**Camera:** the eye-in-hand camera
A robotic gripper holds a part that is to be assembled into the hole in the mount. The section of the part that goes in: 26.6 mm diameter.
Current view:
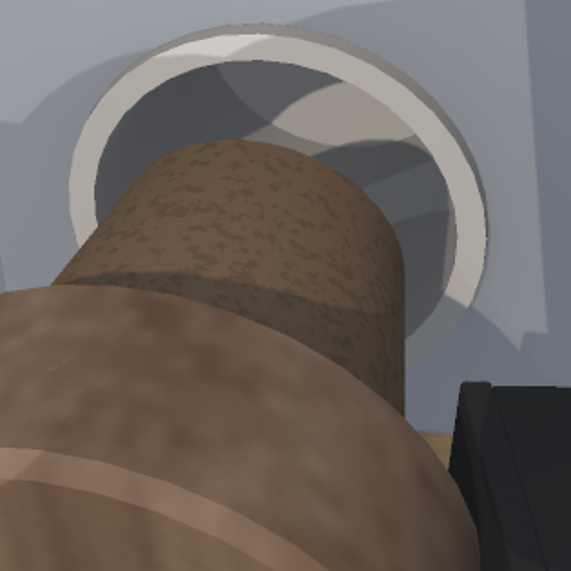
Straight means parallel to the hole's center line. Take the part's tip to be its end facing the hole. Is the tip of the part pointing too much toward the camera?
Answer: Yes

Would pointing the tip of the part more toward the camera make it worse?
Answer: Yes

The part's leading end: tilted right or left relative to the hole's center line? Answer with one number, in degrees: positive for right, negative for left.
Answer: 0

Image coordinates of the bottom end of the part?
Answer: (258, 258)

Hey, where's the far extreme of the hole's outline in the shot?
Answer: (223, 359)

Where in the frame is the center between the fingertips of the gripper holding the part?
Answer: (136, 462)

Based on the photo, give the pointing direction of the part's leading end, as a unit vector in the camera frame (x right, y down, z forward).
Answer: [0.28, -0.55, 0.78]

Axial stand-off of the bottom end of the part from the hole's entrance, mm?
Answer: 4.7 mm

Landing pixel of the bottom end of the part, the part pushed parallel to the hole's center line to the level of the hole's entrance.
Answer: (270, 223)

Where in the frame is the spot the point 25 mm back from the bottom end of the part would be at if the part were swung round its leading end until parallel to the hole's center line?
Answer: (173, 499)

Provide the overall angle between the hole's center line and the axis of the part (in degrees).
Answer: 7 deg
